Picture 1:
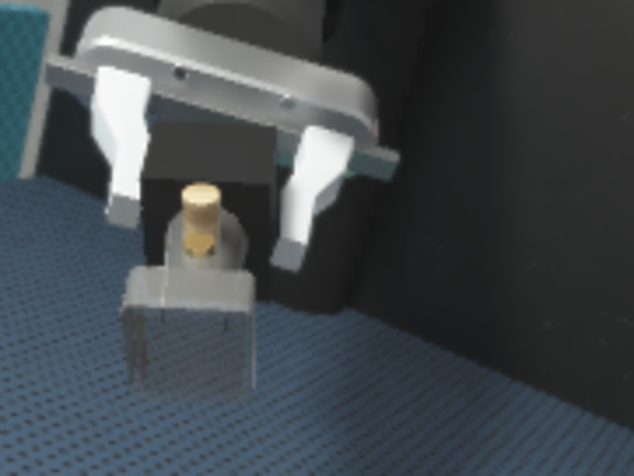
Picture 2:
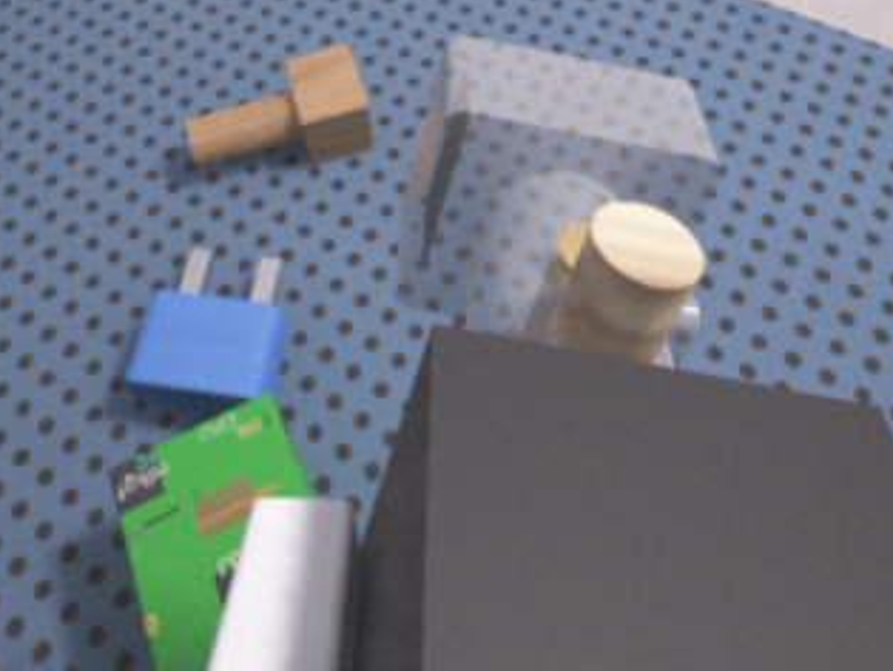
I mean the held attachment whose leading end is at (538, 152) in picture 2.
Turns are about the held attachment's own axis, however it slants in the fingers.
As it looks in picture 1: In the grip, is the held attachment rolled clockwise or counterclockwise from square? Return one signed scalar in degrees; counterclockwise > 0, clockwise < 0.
14
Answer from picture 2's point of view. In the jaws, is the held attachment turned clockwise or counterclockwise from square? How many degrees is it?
Clockwise, 14 deg
